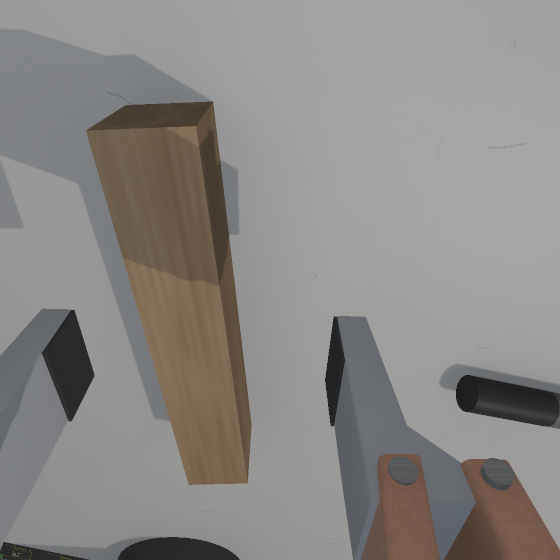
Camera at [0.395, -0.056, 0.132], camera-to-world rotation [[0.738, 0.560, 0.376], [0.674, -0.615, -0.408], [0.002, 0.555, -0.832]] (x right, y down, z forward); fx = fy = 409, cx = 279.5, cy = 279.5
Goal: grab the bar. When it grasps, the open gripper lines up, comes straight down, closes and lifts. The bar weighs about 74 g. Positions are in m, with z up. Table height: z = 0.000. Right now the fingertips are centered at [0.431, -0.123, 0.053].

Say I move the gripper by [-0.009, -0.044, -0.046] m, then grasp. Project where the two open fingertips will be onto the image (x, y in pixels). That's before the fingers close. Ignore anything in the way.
[56, 312] and [219, 316]

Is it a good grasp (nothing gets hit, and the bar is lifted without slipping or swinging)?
No.

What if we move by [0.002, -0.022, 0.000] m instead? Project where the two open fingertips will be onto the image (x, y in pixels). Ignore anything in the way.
[55, 390] and [279, 395]

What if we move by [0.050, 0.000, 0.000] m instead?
[237, 427] and [442, 430]
